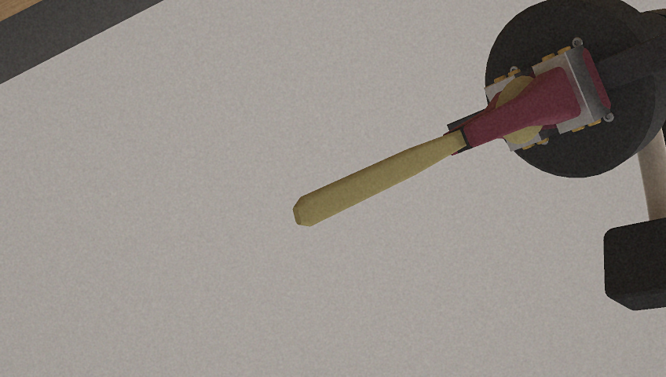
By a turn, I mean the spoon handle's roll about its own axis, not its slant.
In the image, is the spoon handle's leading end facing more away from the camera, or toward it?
Toward

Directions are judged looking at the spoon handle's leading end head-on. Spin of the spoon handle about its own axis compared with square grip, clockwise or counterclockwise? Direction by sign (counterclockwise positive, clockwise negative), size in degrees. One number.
-14
